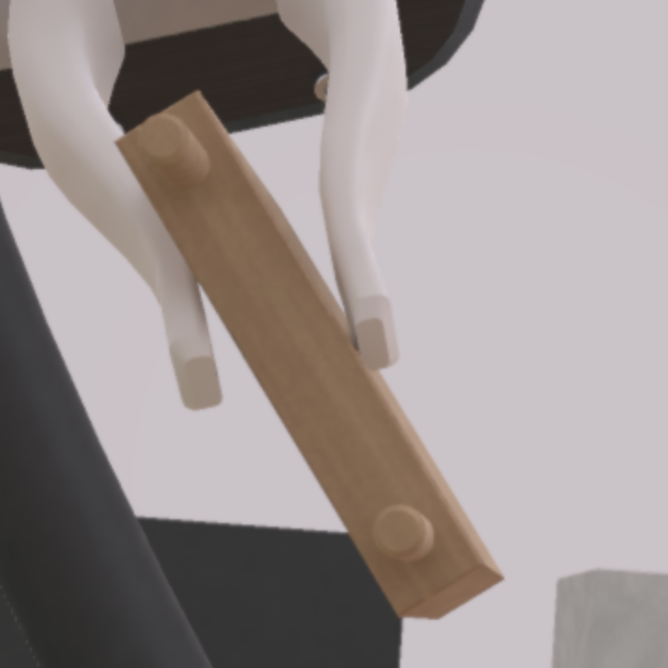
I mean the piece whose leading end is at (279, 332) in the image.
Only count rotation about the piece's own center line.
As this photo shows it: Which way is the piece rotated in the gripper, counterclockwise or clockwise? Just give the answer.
counterclockwise
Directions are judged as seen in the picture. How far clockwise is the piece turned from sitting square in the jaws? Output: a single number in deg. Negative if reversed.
-18
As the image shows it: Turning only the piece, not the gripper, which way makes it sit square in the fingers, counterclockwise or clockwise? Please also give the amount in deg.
18 degrees clockwise
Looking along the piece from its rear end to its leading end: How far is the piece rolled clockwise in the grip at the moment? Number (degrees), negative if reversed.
18
